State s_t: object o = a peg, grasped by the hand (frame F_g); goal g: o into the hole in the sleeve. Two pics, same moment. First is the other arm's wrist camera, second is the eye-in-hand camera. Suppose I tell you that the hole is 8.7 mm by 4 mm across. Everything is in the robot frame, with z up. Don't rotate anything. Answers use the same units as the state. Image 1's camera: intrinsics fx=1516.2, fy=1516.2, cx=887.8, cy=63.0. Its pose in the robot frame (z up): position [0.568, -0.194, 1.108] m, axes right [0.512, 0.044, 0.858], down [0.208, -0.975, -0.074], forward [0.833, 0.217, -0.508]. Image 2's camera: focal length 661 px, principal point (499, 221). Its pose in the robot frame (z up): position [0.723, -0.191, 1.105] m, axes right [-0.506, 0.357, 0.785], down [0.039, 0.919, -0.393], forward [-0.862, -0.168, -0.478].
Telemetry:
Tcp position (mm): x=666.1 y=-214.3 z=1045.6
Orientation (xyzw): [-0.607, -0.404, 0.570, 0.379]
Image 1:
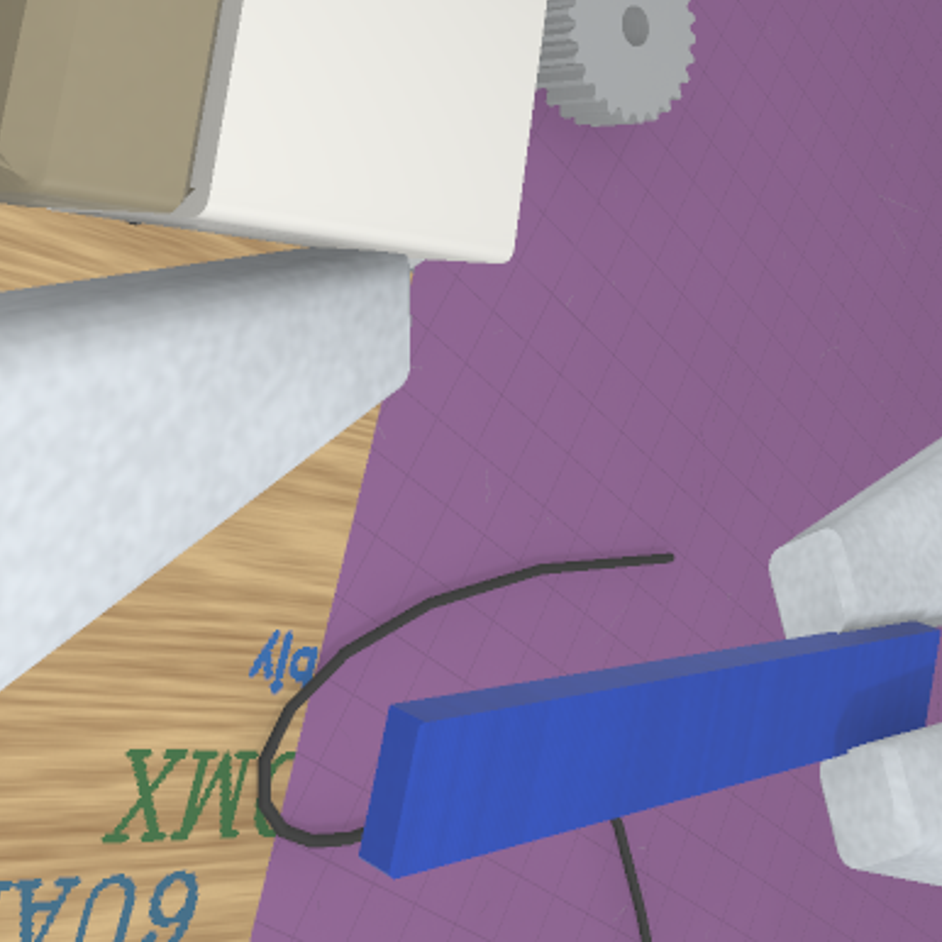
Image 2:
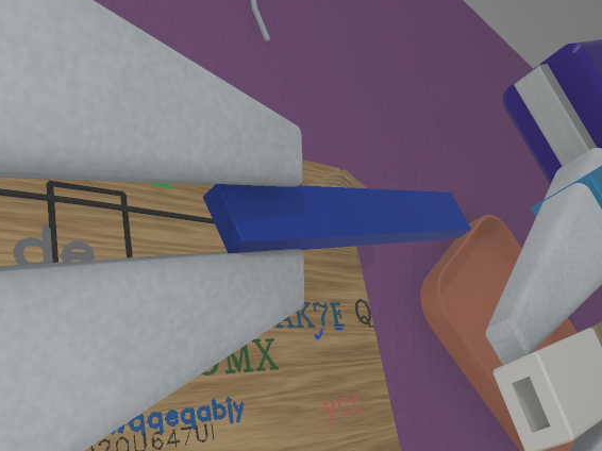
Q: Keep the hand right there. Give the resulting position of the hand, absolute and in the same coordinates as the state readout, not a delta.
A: x=666.1 y=-214.3 z=1045.6
